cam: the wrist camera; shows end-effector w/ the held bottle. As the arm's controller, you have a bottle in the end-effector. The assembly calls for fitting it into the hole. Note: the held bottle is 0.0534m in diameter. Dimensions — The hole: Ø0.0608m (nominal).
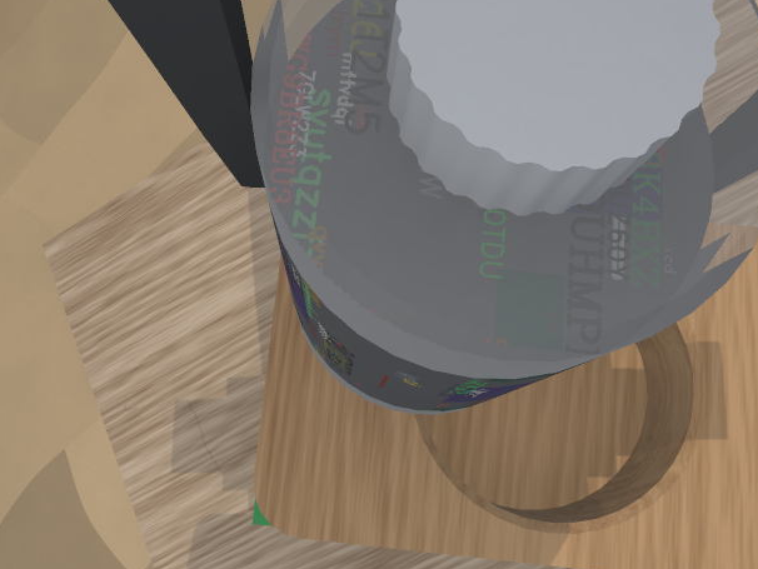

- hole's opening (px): (558, 379)
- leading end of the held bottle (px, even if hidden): (422, 284)
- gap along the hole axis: 12.6 mm
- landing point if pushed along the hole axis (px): (417, 294)
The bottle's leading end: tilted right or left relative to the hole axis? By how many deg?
left, 0.5 deg
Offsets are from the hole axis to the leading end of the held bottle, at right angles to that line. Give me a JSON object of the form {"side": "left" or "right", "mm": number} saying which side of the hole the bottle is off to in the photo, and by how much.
{"side": "left", "mm": 30.5}
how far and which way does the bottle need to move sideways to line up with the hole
30.5 mm right
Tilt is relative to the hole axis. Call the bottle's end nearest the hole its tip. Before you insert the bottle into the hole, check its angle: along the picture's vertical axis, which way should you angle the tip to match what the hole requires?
Up
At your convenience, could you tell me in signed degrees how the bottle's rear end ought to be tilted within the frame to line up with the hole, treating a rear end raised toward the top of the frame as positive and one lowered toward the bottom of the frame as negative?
-2.2°
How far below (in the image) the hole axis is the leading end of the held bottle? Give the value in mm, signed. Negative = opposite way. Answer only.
-18.8
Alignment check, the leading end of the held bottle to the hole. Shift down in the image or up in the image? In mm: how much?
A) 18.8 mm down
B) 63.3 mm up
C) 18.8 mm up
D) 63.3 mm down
A
